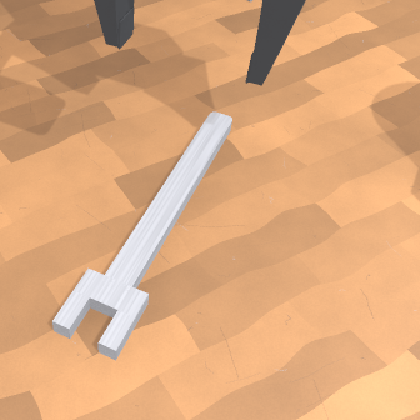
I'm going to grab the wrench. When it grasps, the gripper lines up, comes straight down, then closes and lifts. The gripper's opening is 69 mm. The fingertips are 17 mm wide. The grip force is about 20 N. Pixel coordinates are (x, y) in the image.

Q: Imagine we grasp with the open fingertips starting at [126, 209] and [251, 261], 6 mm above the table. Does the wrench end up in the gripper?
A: Yes
